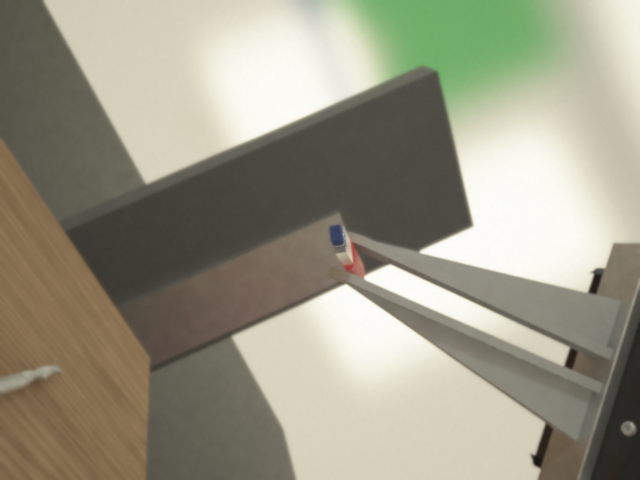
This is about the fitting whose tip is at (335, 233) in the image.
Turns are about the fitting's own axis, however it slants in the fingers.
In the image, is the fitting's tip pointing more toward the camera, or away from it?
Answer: Toward
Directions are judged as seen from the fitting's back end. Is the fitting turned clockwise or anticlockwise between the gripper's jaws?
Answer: Clockwise
